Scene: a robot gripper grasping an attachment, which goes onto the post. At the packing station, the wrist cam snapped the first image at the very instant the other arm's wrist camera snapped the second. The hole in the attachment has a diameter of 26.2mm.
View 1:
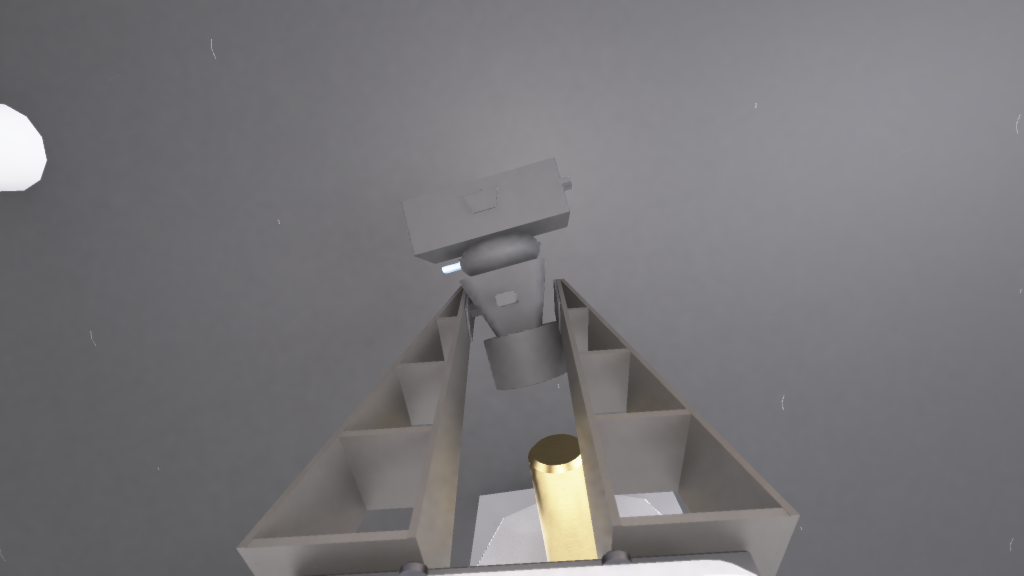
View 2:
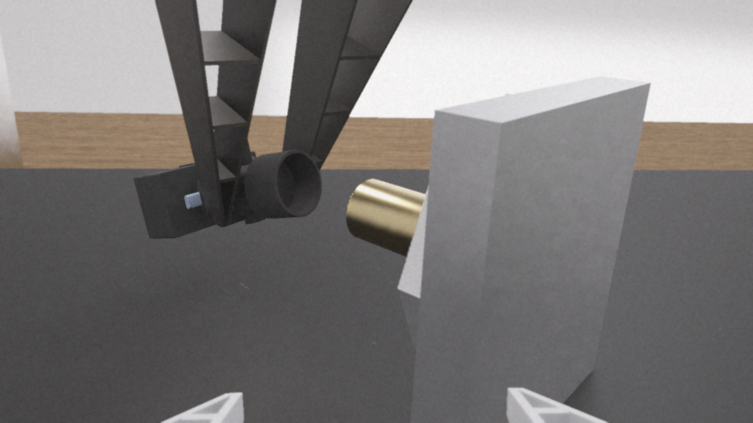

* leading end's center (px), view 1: (533, 378)
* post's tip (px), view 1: (557, 448)
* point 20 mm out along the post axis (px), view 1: (549, 403)
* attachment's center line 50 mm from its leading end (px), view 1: (499, 251)
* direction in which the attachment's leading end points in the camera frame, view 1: [0.26, 0.96, -0.08]
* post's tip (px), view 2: (363, 207)
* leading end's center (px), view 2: (299, 183)
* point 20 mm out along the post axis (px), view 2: (328, 195)
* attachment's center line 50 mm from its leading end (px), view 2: (224, 191)
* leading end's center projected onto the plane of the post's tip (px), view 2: (356, 202)
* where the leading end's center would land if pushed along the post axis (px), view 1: (546, 455)

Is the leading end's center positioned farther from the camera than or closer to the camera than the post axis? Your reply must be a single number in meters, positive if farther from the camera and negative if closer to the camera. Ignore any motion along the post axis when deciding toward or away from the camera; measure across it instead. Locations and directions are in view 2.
-0.0054

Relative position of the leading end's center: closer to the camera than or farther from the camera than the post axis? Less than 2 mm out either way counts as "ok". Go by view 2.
closer
